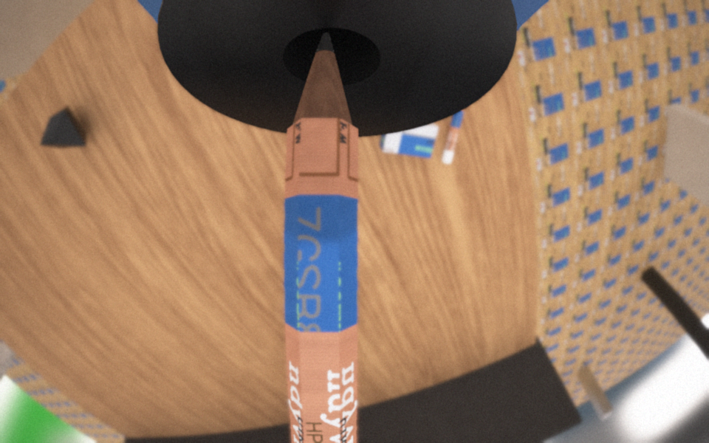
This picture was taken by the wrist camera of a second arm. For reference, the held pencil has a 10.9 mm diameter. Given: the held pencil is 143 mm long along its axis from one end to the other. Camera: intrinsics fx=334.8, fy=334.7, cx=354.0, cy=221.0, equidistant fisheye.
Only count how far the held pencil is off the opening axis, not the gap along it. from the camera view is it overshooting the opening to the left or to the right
to the left
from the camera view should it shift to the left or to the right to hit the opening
to the right
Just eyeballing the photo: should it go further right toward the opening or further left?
It should go further right.
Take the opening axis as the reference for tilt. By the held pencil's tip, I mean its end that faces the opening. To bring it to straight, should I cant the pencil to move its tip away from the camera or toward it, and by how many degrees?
Tip away from the camera, 8°
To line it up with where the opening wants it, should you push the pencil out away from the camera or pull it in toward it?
Push out
